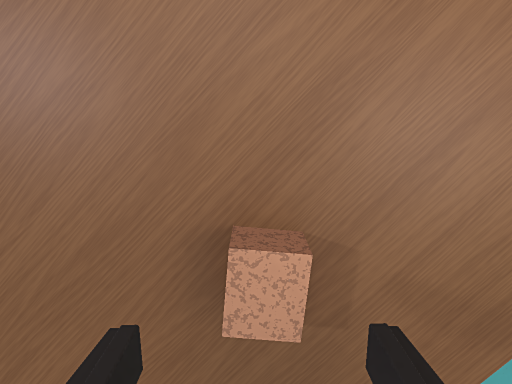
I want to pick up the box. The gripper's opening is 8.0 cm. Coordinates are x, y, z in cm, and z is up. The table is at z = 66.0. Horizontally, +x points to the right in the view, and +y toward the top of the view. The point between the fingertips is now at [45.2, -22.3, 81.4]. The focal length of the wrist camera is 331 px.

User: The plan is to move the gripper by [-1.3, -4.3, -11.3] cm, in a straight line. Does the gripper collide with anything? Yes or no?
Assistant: Yes

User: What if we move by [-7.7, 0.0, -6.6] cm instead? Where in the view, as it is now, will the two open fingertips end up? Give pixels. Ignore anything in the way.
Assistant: [40, 266] and [186, 265]

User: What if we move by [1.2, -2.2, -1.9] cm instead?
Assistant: [188, 361] and [376, 360]
